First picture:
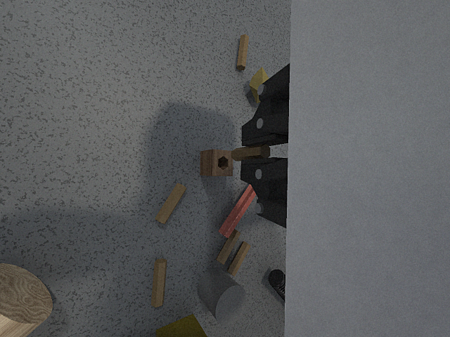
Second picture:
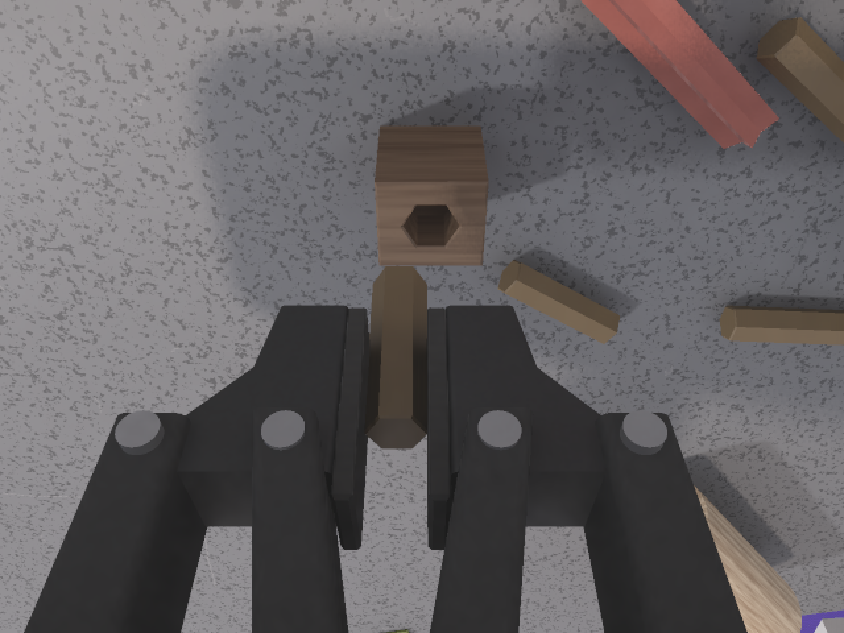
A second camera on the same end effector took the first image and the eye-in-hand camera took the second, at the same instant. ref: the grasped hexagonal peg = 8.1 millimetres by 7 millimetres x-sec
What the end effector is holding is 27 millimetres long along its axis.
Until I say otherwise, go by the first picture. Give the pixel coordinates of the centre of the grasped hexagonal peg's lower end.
[235, 154]
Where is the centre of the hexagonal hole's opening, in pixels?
[223, 163]
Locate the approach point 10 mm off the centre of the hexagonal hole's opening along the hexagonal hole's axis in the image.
[231, 162]
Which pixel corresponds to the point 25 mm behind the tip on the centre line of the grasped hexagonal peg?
[262, 151]
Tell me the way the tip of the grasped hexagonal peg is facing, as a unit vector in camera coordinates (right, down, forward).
[-0.49, -0.01, 0.87]
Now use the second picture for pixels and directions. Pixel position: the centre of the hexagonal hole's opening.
[431, 227]
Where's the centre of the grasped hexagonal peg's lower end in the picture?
[399, 282]
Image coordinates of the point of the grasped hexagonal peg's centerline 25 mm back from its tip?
[396, 420]
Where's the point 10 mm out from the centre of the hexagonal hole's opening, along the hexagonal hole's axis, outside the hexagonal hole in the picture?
[432, 264]
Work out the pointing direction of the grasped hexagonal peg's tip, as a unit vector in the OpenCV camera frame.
[-0.01, -0.72, 0.70]
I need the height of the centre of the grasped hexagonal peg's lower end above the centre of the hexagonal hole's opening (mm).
14.2 mm
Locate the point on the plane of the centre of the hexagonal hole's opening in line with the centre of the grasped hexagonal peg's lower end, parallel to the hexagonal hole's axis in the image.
[401, 228]
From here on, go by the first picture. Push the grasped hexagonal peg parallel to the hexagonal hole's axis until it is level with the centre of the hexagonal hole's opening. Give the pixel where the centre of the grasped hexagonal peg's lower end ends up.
[223, 156]
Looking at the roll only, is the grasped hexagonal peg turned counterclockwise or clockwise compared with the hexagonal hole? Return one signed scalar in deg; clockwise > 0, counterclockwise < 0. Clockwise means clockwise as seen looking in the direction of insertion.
0
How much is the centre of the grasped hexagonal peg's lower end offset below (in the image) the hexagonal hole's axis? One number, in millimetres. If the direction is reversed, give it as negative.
-4.8
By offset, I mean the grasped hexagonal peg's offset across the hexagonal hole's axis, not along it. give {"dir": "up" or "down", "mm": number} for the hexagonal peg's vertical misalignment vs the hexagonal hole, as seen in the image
{"dir": "up", "mm": 4.8}
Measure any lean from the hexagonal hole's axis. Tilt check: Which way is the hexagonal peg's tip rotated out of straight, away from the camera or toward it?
The tip is rotated 4° away from the camera.
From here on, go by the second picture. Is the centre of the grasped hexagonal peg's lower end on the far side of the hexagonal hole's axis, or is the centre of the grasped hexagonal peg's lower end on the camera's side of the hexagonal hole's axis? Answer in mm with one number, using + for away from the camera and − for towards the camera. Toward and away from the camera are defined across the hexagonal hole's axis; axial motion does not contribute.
0.3
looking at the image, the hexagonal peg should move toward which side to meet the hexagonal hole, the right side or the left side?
the right side
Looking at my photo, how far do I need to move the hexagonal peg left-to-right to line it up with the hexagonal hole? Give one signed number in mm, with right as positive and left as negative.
+4.8 mm
